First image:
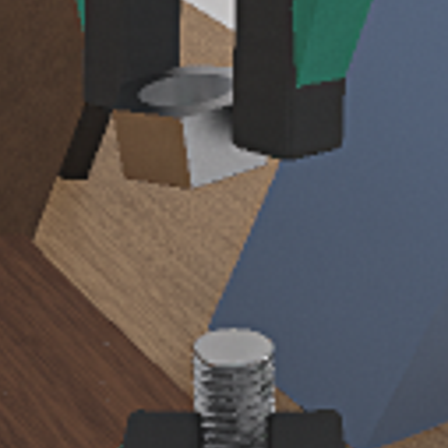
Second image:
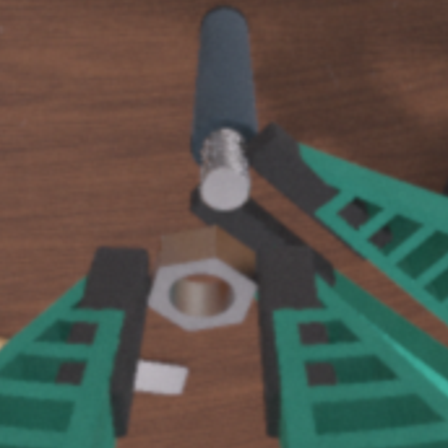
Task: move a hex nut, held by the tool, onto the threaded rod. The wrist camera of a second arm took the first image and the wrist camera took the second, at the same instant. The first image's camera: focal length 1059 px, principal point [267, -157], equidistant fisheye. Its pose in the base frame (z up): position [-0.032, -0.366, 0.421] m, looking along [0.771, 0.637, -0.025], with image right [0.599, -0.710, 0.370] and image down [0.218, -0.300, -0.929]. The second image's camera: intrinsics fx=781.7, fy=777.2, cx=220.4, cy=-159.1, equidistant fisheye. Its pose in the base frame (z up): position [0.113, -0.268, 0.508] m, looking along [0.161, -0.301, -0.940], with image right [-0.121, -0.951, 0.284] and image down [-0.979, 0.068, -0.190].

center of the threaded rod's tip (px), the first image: [232, 345]
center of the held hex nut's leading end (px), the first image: [196, 157]
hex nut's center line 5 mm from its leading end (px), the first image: [191, 117]
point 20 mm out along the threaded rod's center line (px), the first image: [228, 191]
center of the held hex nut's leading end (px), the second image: [202, 262]
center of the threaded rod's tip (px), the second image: [225, 190]
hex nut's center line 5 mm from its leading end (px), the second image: [202, 281]
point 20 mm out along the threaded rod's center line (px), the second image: [225, 245]
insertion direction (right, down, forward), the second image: [0.00, -0.07, 1.00]
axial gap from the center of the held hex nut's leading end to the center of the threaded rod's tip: 24 mm
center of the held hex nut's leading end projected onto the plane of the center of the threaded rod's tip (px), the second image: [205, 196]
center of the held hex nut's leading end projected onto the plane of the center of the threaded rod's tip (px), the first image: [202, 338]

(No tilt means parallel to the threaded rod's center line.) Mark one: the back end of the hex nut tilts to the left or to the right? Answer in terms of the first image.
left

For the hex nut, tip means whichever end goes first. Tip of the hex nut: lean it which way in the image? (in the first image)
Left

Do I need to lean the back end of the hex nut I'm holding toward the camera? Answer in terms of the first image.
No.

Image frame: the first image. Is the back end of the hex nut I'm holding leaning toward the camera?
Yes.

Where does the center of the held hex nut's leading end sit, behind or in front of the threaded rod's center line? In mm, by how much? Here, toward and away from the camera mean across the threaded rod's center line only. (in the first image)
2 mm behind

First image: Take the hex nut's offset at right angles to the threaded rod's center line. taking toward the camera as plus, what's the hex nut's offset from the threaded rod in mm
-2 mm

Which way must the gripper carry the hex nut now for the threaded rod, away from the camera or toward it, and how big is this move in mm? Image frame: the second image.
Toward the camera, 1 mm.

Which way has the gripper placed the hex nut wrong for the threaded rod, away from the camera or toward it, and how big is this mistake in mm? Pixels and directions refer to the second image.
Away from the camera, 1 mm.
